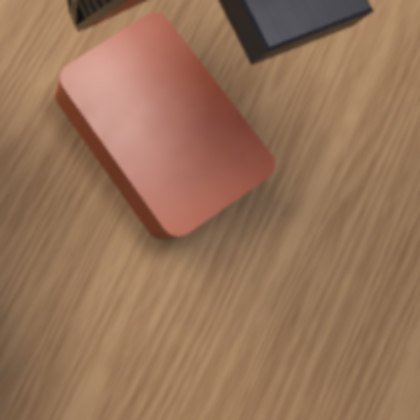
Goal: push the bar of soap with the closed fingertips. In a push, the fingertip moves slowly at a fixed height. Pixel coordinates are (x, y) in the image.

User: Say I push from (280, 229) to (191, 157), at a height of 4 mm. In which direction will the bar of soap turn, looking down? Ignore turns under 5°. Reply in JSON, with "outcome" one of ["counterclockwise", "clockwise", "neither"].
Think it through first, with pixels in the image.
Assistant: In the image, it goes mostly left.
The center of mass is at (158, 127). Projected to the push's height, it's at (153, 131).
The push's line passes through the center of mass.
Pushing left, through the center of mass, slides it with almost no turn.
Answer: {"outcome": "neither"}
